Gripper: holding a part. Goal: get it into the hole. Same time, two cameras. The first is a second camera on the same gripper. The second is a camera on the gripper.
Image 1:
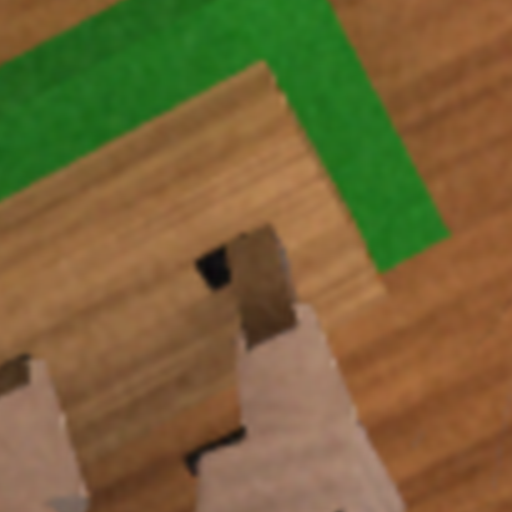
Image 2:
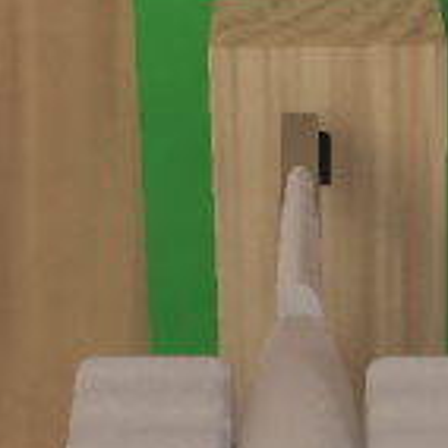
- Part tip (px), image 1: [254, 245]
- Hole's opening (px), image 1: [229, 262]
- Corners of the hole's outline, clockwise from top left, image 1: [193, 261], [245, 233], [264, 263], [212, 291]
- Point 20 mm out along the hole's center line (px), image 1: [284, 427]
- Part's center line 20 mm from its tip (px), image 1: [295, 417]
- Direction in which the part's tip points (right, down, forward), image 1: [-0.20, -0.46, 0.87]
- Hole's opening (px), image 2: [308, 159]
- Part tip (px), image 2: [299, 134]
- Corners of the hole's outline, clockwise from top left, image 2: [286, 133], [329, 132], [330, 185], [287, 186]
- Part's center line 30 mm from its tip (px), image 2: [299, 377]
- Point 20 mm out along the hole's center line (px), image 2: [309, 294]
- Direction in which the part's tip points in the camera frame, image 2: [0.00, -0.35, 0.94]
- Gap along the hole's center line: 0.5 mm
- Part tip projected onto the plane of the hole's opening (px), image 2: [299, 131]
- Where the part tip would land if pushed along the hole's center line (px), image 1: [253, 242]

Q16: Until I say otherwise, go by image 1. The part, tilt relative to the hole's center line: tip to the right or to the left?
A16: Right

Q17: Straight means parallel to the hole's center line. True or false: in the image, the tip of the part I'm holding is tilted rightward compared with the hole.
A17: True

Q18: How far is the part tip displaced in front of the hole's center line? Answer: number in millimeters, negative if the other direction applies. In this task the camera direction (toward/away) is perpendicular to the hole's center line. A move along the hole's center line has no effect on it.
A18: +1.0

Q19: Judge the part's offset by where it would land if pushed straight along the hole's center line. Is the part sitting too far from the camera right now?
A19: No

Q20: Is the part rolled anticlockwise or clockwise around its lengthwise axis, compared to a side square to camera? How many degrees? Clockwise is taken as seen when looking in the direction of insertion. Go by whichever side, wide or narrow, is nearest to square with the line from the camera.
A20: Can't tell exactly from this view: probably between 2° clockwise and 26° anticlockwise. I'd look again from closer, or from another side.

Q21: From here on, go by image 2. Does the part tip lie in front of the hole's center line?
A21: Yes

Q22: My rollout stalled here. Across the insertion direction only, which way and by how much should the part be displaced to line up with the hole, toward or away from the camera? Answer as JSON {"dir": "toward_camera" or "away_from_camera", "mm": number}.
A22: {"dir": "away_from_camera", "mm": 2.5}
